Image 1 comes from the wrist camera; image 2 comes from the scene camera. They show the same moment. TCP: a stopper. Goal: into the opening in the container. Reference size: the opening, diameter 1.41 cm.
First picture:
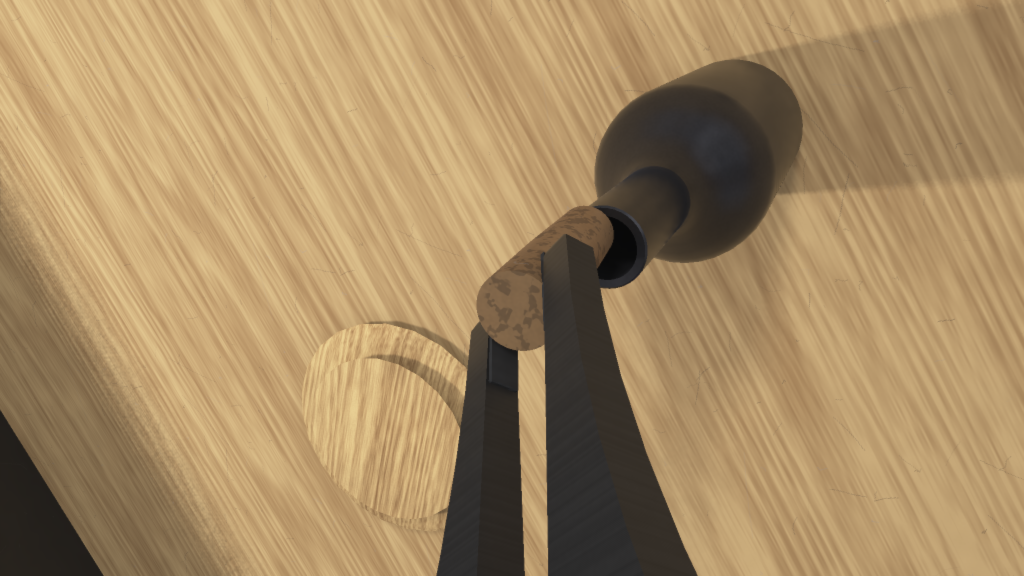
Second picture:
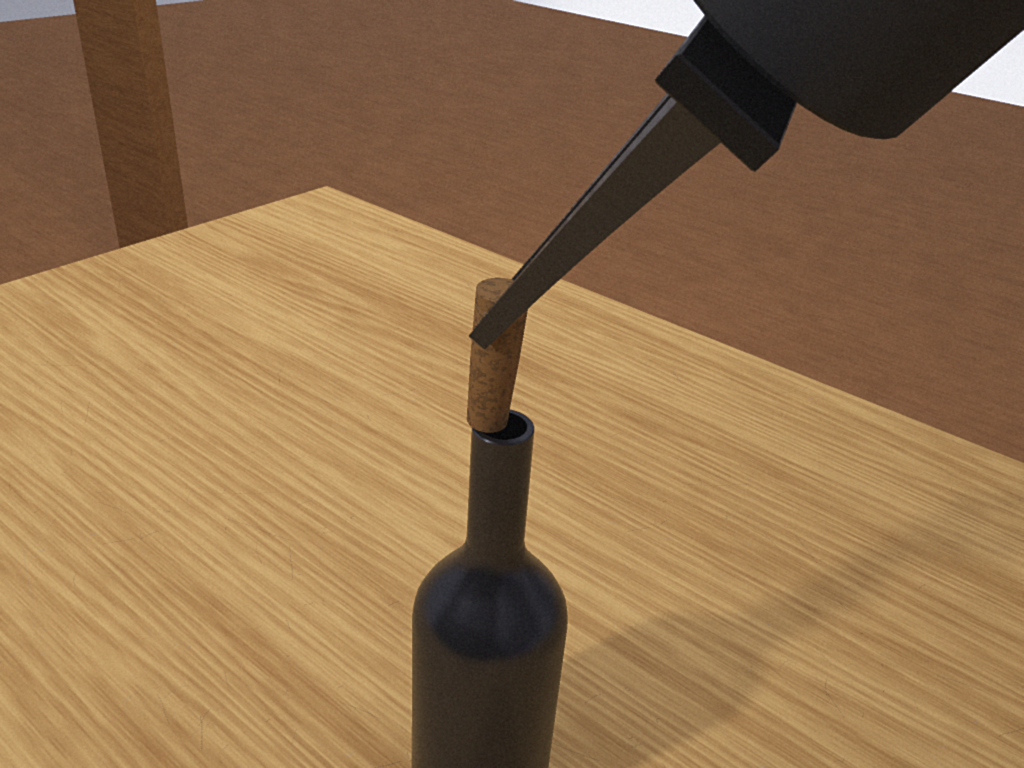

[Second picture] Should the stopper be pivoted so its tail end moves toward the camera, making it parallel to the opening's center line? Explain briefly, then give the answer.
If it were straight, the stopper would be seen about 55° from end-on
It's seen about 54° from end-on
Its tail end leans 55 - 54 = 1° toward the camera, so its tip points away from the camera
Answer: no
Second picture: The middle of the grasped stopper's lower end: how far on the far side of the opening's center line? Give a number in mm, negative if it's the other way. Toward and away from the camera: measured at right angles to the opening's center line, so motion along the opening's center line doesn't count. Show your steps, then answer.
The second picture: tip at [486, 420], opening at [503, 425]
The first picture: tip at [586, 232], opening at [604, 248]
Let g be the gap along the axis, d the offset away from the second picture's camera, and s the offset to the right in the second picture
s ≈ -4.8 mm
In the second picture it looks 1.2 mm out along the axis: 0.82 g + 0.57 d + 0.01 s = 1.2
In the first picture it looks 0.5 mm out along the axis: 0.4 g - 0.85 d - 0.33 s = 0.5
Solving: g = 0.5 mm, d = 1.5 mm
Answer: 1.5
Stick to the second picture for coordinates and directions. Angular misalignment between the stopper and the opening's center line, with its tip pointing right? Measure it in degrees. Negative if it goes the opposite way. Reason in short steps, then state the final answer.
Tip at [486, 420]
30 mm back along its center line: [498, 331]
If it were straight, that would be at [492, 329]
The difference has a component of 6.3 px right
At about 3.69 px/mm, that's 6.3 / 3.69 = 1.7 mm
Its tail end leans asin(1.7 / 30) = 3° that way, so its tip points left
Answer: -3
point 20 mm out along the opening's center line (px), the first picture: [573, 277]
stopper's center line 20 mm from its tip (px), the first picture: [557, 265]
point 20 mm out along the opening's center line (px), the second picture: [507, 366]
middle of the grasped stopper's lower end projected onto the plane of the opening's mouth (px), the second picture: [486, 421]
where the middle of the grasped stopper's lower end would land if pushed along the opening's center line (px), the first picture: [587, 232]
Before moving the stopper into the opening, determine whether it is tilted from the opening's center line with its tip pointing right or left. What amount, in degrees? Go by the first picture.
3 deg left
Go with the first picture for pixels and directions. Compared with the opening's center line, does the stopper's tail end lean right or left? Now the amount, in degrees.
3 deg right
